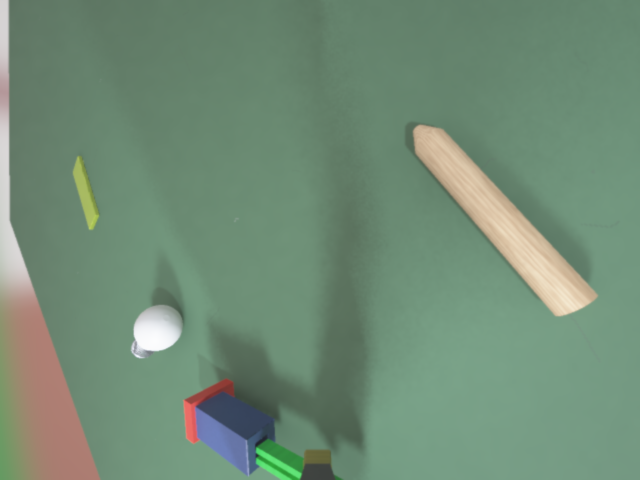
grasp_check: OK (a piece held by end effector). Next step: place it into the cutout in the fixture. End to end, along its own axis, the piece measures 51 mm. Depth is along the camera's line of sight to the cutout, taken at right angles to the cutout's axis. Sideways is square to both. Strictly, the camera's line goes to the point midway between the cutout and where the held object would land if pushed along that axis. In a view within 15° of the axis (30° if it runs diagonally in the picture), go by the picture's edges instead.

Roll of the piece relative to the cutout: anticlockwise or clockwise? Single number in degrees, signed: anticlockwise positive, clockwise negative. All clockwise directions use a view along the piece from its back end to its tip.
-5
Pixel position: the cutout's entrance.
(262, 446)
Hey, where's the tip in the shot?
(262, 451)
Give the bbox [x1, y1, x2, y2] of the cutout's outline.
[255, 435, 268, 458]
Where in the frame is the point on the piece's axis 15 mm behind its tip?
(285, 464)
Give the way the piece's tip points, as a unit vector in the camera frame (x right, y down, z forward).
[-0.81, 0.00, 0.59]
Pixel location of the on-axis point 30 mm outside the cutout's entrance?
(310, 477)
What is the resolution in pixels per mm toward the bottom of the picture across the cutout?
2.5
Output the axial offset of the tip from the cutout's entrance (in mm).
0.3
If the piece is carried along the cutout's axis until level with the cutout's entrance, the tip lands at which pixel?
(262, 450)
